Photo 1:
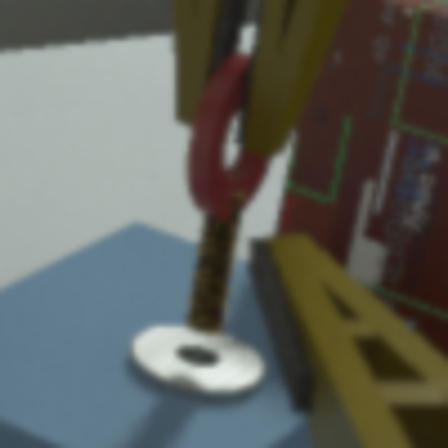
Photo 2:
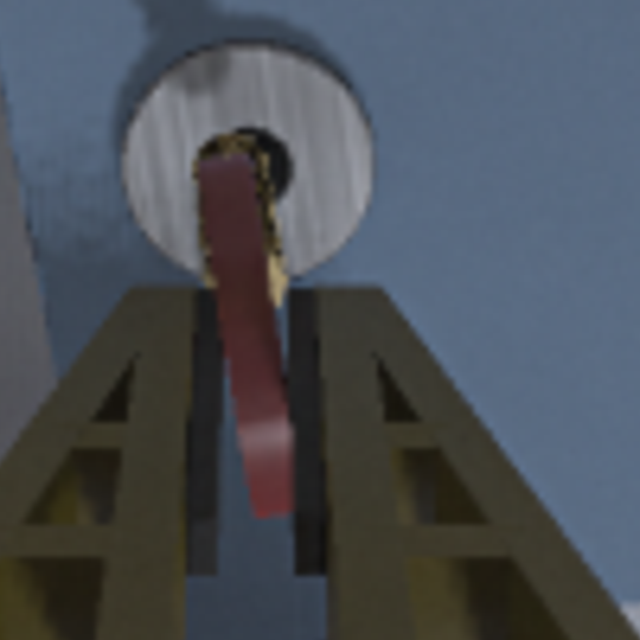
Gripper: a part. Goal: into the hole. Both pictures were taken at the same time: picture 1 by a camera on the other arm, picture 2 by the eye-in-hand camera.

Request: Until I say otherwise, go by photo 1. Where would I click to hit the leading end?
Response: [203, 328]
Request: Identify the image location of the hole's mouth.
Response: [198, 355]
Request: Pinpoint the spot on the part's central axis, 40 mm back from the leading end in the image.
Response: [247, 70]
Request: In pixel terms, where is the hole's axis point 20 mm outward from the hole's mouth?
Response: [220, 237]
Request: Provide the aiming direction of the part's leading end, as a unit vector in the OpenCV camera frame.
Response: [-0.13, 0.95, 0.27]
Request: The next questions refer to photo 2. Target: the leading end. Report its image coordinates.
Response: [229, 165]
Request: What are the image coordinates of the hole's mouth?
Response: [248, 169]
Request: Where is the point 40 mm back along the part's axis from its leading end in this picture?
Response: [262, 401]
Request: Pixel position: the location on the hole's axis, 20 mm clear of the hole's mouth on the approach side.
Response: [248, 256]
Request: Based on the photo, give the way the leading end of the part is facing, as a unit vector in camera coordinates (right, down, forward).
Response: [-0.06, -0.39, 0.92]
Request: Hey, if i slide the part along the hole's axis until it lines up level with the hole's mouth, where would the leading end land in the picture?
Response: [229, 142]
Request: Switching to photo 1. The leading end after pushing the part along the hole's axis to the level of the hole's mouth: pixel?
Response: [197, 363]
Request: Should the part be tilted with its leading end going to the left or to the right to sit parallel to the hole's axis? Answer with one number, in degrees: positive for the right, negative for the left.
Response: -1
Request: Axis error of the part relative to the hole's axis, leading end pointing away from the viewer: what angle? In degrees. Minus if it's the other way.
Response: -5
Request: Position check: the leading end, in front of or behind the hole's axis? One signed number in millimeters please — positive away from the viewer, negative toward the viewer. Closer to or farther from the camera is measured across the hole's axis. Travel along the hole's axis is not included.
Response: -2.8
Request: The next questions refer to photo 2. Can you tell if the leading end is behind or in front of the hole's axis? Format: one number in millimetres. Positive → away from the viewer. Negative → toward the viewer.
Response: -2.3
